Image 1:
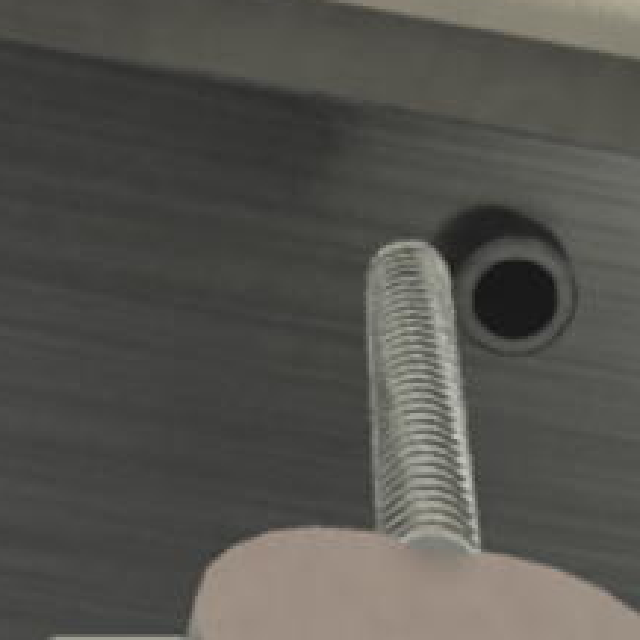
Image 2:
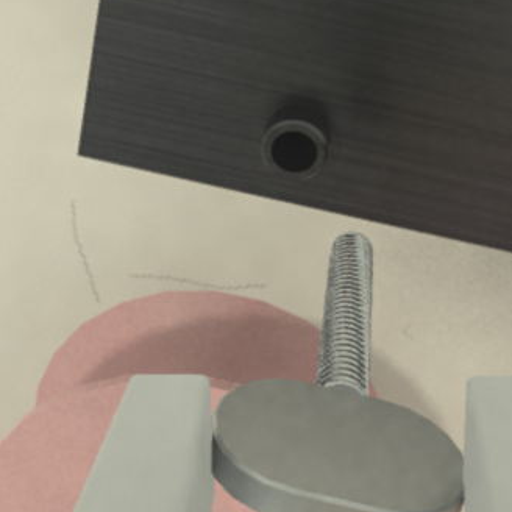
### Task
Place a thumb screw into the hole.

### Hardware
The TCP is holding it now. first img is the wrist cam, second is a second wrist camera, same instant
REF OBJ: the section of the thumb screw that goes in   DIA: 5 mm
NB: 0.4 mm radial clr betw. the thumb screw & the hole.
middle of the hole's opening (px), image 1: (515, 299)
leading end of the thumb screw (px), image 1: (407, 275)
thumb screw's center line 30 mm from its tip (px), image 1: (429, 565)
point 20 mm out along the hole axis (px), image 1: (551, 428)
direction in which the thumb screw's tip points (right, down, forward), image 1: [-0.02, -0.34, 0.94]
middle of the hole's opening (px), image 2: (294, 151)
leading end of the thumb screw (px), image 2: (351, 250)
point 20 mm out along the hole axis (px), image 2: (275, 238)
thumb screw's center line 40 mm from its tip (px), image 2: (336, 470)
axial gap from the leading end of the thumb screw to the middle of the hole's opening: 11.8 mm
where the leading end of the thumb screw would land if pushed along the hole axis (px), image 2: (356, 199)
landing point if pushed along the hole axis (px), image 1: (397, 210)

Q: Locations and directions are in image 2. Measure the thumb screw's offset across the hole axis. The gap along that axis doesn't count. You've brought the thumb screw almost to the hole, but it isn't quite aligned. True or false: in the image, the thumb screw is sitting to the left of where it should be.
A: False

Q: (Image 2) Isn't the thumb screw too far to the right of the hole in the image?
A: Yes

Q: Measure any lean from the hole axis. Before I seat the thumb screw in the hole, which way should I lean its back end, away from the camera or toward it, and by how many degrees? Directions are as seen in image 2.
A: Away from the camera, by 6 degrees.

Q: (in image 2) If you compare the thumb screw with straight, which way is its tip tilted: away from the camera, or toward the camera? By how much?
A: Away from the camera, 6 degrees

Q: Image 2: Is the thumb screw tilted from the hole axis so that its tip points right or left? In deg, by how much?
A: 0°

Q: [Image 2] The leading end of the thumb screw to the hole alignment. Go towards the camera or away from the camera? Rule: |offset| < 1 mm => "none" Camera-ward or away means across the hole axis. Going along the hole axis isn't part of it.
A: towards

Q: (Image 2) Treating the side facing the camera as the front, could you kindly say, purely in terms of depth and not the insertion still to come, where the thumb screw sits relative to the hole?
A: Behind it

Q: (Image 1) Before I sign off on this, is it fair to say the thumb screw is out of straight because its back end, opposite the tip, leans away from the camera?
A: Yes

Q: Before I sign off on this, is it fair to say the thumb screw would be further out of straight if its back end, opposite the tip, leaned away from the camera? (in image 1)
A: Yes

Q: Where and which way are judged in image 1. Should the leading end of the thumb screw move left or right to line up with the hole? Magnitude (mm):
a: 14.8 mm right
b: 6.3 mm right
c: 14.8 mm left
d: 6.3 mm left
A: b

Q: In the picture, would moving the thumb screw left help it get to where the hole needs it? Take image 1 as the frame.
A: No
